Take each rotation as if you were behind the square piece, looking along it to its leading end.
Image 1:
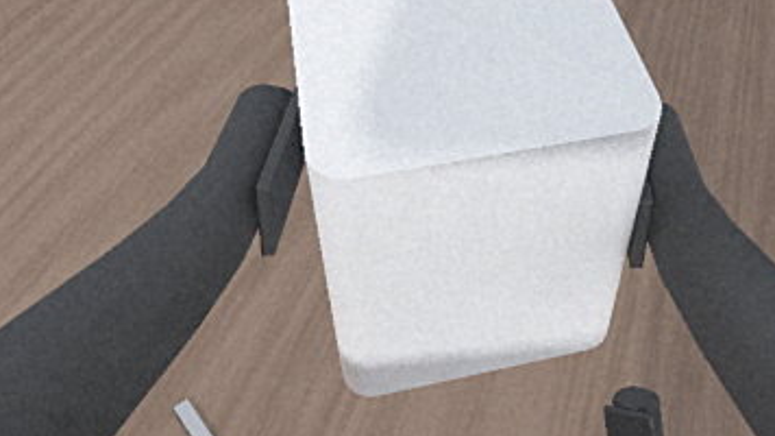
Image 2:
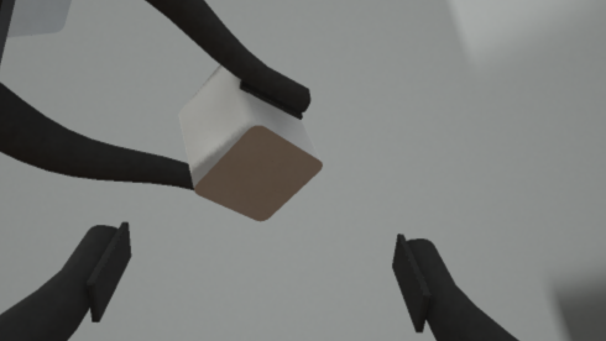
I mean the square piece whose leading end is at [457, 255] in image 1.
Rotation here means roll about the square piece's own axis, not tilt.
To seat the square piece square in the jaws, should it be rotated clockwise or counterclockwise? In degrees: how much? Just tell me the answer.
clockwise, 14°
